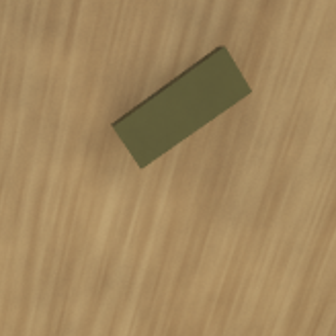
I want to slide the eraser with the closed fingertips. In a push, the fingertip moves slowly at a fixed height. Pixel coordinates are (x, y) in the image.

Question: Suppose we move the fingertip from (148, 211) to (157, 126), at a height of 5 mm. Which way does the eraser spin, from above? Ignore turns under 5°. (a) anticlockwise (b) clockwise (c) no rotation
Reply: b
